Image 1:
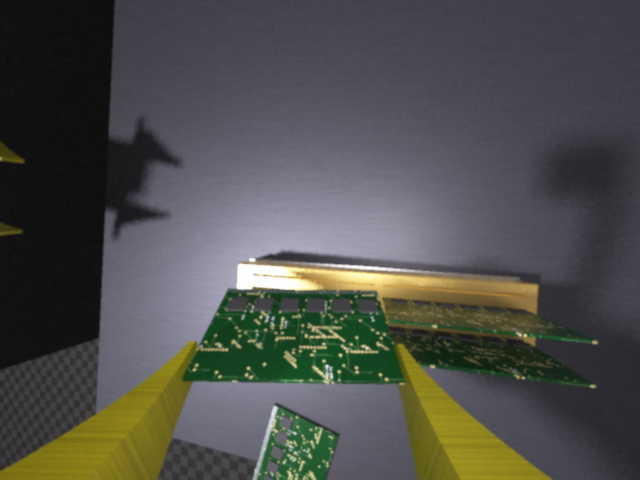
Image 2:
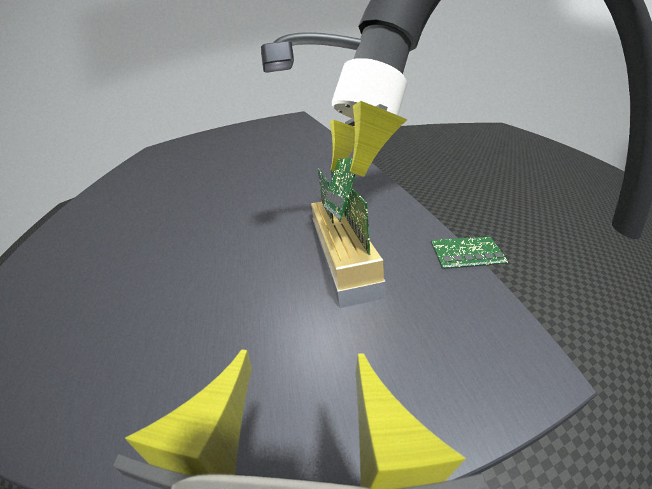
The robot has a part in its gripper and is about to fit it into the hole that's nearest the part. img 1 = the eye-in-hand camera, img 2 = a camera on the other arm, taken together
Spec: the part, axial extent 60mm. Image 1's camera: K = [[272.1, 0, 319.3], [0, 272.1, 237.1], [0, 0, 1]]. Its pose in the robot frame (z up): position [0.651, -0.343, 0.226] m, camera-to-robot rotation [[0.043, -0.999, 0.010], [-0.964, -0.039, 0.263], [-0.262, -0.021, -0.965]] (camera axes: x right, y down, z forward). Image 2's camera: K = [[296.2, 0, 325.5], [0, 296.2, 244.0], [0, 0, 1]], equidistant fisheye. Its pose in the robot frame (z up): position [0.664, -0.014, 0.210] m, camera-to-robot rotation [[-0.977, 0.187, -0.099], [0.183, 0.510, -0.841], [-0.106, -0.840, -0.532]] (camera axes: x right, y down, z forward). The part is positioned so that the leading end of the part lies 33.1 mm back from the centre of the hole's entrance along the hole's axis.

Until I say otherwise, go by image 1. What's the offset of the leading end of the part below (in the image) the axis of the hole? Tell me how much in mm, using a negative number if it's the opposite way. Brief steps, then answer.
Leading end at (302, 290), hole at (311, 279)
Gap along the axis ≈ 33.1 mm
Pushed straight in, it lands at (313, 282)
Its miss has a component of 3.0 px down in the image
Scale that way ≈ 1.41 px/mm
Offset = 3.0 / 1.41 = 2.1 mm
Answer: 2.1
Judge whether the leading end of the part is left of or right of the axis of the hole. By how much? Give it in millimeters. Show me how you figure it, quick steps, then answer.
Leading end at (302, 290), hole at (311, 279)
Gap along the axis ≈ 33.1 mm
Pushed straight in, it lands at (313, 282)
Its miss has a component of 2.2 px right
Scale that way ≈ 1.38 px/mm
Offset = 2.2 / 1.38 = 1.6 mm
Answer: 1.6 mm right
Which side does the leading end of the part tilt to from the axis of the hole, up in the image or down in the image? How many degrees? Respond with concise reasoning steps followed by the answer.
Leading end at (302, 290)
50 mm back along its center line: (295, 361)
If it were straight, that would be at (275, 311)
The difference has a component of 53.2 px down in the image
At about 2.41 px/mm, that's 53.2 / 2.41 = 22.1 mm
Its rear end leans asin(22.1 / 50) = 26° that way, so its leading end points up in the image
Answer: 26° up
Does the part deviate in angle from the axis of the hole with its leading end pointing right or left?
Left
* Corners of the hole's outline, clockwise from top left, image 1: (254, 273), (372, 282), (371, 285), (254, 276)
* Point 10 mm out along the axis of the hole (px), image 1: (308, 281)
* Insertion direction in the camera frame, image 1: [0.17, 0.02, 0.99]
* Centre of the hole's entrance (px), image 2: (333, 241)
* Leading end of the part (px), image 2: (331, 212)
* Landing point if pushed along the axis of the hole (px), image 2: (334, 240)
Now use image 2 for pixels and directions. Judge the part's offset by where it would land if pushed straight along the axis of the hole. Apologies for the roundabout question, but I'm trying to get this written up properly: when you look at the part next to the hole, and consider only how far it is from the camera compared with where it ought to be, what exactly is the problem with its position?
It's too far from the camera
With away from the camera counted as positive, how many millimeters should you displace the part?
-1.9 mm
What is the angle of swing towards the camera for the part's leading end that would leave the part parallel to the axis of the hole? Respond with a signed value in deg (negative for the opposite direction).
-14
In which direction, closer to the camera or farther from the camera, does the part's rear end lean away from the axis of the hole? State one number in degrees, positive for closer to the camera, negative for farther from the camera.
-14
